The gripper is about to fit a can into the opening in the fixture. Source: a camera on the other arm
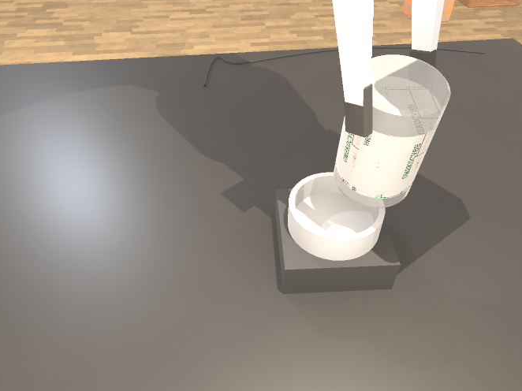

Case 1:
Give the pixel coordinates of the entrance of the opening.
(336,203)
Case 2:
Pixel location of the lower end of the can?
(371,178)
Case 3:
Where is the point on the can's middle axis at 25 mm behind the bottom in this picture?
(379,151)
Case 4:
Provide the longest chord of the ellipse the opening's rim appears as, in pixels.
85
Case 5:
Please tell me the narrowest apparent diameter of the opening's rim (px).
58
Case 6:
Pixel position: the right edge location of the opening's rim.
(378,212)
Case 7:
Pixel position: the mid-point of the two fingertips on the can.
(391,112)
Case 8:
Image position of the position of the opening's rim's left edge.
(295,194)
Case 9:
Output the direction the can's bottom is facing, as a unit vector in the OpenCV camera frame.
[-0.02, 0.63, 0.77]
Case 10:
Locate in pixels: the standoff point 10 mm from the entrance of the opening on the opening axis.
(338,191)
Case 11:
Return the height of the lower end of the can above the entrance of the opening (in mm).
12.4
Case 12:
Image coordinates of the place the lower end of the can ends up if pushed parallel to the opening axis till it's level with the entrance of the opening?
(367,193)
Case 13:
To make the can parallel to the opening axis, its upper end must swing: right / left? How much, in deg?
2 degrees left
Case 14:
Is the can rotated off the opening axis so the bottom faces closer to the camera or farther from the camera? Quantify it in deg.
9 degrees farther
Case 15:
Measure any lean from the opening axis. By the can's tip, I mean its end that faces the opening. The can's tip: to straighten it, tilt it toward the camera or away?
Toward, by 9°.
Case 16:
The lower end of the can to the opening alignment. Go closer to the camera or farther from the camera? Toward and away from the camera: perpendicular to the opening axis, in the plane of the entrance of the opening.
Closer
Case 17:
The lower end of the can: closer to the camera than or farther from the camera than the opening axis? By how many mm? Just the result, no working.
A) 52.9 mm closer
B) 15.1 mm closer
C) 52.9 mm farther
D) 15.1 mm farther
D
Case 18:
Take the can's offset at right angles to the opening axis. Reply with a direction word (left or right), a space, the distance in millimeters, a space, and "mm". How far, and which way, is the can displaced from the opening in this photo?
right 17.8 mm
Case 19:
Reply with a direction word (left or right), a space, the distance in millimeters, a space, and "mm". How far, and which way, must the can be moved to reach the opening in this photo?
left 17.8 mm
